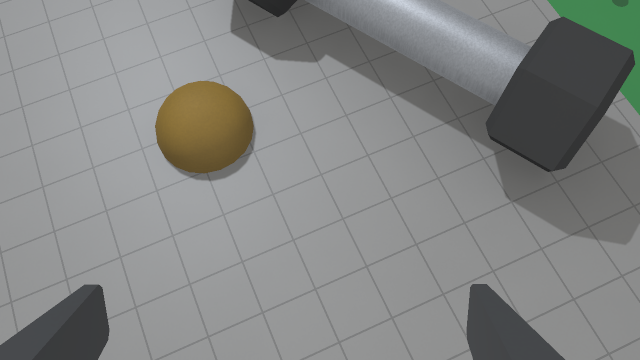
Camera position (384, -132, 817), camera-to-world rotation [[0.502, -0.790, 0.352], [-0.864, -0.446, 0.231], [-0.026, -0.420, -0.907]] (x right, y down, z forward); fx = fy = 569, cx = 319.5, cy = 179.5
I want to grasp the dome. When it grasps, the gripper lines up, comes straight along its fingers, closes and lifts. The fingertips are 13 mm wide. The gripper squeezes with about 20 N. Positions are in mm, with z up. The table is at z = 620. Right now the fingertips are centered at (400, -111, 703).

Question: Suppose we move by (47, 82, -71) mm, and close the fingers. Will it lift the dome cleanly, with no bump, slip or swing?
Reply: No.

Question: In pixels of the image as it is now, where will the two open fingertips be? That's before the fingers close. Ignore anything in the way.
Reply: (86, 133) and (278, 132)
